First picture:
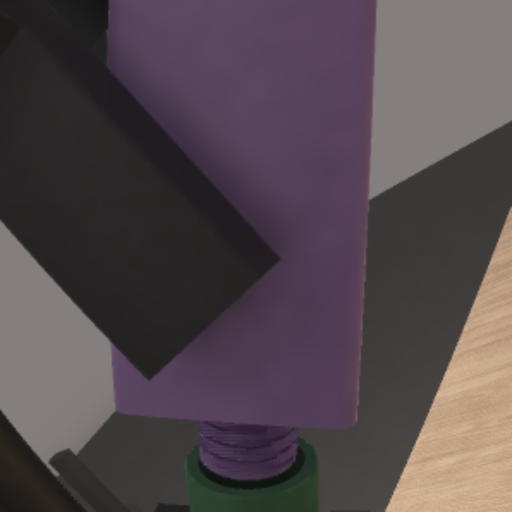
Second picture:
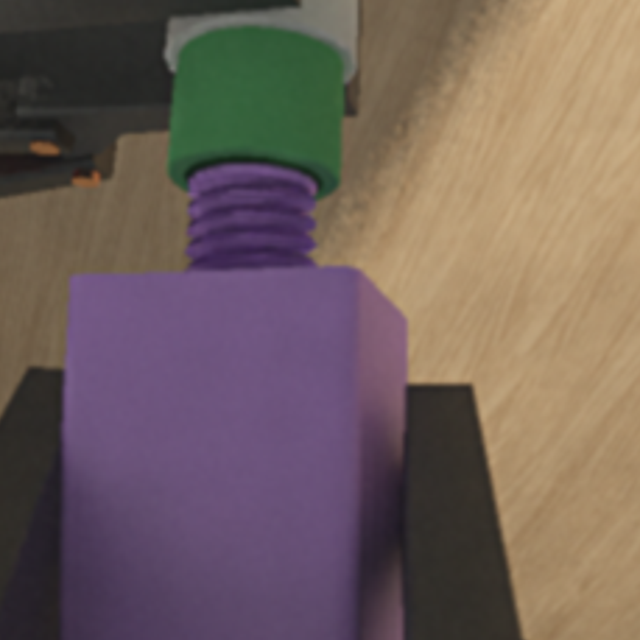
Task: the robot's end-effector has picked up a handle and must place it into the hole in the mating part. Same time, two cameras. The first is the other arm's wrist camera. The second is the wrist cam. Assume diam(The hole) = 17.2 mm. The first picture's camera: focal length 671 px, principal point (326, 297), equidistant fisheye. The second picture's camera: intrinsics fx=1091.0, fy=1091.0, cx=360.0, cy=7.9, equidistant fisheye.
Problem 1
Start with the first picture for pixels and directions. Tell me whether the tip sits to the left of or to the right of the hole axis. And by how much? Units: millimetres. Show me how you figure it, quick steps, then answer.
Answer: Tip at (248, 455), hole at (251, 458)
Gap along the axis ≈ 0.5 mm
Pushed straight in, it lands at (248, 458)
Its miss has a component of 3.0 px to the left
Scale that way ≈ 6.23 px/mm
Offset = 3.0 / 6.23 = 0.5 mm
Final answer: 0.5 mm left
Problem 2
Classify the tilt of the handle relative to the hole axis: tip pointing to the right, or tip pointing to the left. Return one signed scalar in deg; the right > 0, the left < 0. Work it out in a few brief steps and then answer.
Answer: Tip at (248, 455)
50 mm back along its center line: (250, 134)
If it were straight, that would be at (234, 135)
The difference has a component of 16.8 px to the right
At about 7.31 px/mm, that's 16.8 / 7.31 = 2.3 mm
Its tail end leans asin(2.3 / 50) = 3° that way, so its tip points to the left
Final answer: -3
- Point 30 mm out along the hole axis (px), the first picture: (242, 279)
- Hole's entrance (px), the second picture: (253, 181)
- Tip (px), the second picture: (252, 183)
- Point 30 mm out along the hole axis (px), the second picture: (240, 425)
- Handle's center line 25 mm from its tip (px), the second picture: (248, 387)
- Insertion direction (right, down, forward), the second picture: [0.02, -0.87, 0.49]
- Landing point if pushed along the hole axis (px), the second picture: (253, 179)
